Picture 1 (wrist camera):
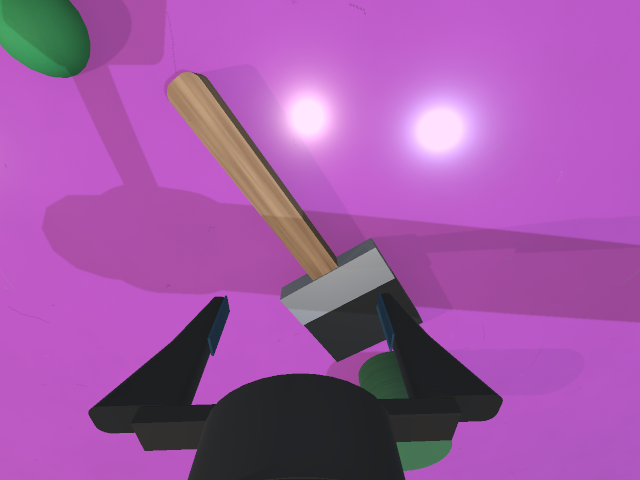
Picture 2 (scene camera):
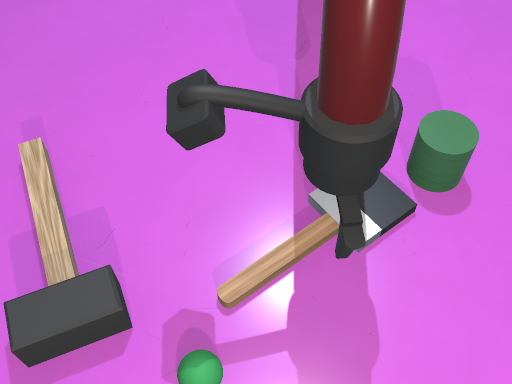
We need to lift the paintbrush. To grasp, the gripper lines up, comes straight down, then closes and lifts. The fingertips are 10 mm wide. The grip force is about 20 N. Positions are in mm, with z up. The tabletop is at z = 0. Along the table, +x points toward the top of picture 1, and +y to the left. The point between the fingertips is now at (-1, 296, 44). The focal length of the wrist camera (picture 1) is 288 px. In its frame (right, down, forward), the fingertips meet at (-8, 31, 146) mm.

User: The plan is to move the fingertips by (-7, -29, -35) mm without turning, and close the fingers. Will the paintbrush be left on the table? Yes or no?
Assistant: No

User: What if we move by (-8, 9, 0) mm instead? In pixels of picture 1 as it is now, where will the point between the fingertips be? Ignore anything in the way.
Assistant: (286, 314)

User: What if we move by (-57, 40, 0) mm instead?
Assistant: (238, 379)

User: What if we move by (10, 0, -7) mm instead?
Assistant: (303, 277)

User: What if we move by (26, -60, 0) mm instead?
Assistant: (430, 256)

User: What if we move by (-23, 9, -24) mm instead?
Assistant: (290, 305)
